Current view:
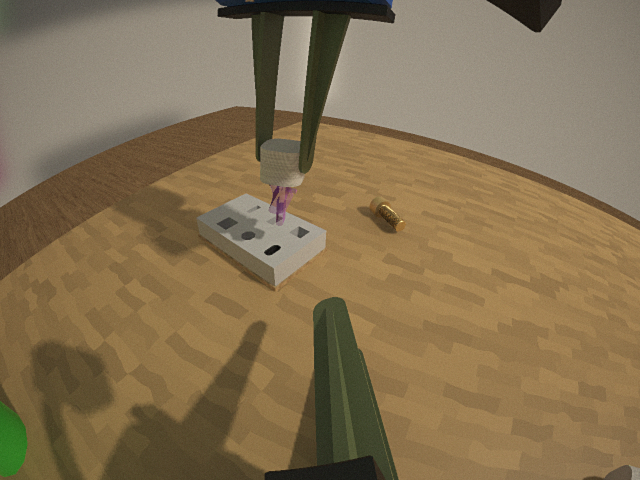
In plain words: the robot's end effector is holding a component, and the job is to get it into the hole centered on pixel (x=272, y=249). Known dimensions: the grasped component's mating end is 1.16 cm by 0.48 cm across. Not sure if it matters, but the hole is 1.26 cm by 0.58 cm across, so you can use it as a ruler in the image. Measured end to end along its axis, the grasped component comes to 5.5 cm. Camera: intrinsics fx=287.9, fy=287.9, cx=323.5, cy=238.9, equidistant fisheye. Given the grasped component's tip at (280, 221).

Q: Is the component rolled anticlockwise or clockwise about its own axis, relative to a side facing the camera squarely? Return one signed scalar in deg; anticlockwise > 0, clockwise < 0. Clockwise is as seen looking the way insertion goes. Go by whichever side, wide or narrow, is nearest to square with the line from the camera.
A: -13
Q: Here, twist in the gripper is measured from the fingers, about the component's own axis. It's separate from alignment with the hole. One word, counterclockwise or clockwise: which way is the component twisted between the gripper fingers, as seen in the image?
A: counterclockwise
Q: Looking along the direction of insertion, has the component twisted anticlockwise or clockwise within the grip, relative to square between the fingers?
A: anticlockwise
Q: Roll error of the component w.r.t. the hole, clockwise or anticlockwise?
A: anticlockwise
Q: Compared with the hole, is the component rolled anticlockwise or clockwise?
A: anticlockwise
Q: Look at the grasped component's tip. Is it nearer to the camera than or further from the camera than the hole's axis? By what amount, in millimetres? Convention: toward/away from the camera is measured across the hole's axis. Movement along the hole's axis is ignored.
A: 8.5 mm further
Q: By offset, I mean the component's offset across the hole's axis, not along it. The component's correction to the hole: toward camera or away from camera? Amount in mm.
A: Toward camera, 8.5 mm.
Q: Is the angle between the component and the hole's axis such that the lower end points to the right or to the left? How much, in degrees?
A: 4° left
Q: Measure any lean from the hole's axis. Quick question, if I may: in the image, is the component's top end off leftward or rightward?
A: It is off 4° rightward.
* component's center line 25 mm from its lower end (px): (282, 189)
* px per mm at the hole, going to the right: 1.4
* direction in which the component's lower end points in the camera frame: [-0.12, 0.81, 0.57]
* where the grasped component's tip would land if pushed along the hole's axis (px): (281, 242)
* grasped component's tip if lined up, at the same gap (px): (271, 229)
